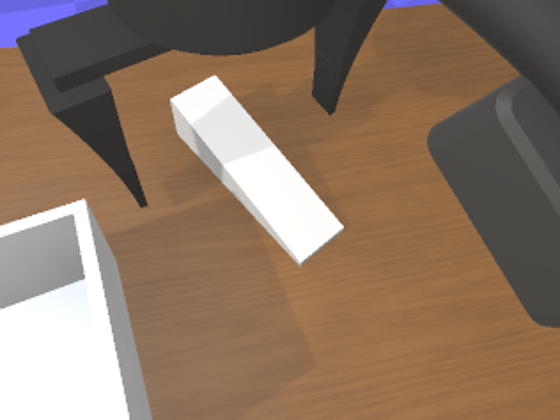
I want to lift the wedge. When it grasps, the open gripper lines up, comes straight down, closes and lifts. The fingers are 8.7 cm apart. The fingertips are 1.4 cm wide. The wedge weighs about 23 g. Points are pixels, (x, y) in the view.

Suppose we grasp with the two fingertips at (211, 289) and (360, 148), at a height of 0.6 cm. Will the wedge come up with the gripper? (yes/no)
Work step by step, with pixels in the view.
Way in: clear.
The fingers overlap it by 0.3 cm from their tips.
Width at the pads: 2.4 cm
Once gripped, the pads press on it about 15° from head-on.
Weight: about 23 g
Center of mass: (238, 152), 3.5 cm horizontally from the middle of where it's gripped
The pads can hold that.
Answer: yes
